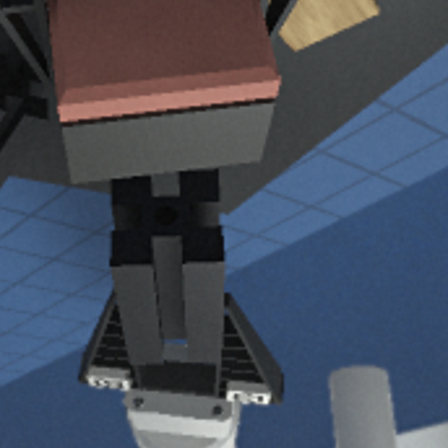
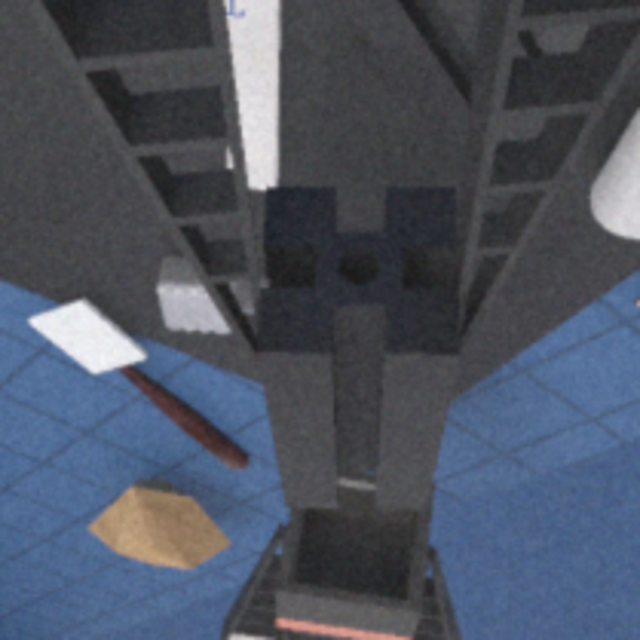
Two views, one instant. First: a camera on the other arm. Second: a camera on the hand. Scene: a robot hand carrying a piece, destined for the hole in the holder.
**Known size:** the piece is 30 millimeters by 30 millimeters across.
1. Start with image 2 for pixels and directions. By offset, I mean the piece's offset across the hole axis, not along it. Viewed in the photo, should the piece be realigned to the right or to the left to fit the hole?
Right
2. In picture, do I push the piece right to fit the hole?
Yes
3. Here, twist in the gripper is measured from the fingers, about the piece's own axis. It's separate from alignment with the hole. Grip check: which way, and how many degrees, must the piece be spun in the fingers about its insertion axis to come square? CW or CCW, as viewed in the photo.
CCW 8°
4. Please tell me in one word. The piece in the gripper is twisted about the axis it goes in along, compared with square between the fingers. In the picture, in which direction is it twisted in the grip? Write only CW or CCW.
CW
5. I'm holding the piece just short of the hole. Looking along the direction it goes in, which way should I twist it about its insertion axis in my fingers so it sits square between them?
Counterclockwise
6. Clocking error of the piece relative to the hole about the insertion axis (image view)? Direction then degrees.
CCW 7 deg
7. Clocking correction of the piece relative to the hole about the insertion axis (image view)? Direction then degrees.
CW 7 deg
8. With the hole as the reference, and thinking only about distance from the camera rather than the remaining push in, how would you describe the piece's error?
Closer to the camera than the target
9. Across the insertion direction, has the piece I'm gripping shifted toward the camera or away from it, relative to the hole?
It has shifted toward the camera.
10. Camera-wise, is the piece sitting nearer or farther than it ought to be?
nearer
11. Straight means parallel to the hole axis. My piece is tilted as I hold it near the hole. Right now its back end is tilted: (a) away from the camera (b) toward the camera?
b
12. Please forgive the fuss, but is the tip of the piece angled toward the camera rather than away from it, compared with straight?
No
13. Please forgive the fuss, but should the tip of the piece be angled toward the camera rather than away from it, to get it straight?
Yes
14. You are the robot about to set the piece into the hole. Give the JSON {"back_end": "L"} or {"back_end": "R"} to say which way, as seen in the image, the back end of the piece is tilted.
{"back_end": "L"}
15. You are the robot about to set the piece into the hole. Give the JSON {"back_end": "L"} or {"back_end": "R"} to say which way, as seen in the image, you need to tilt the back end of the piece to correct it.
{"back_end": "R"}
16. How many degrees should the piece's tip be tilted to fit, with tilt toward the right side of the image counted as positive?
-3°
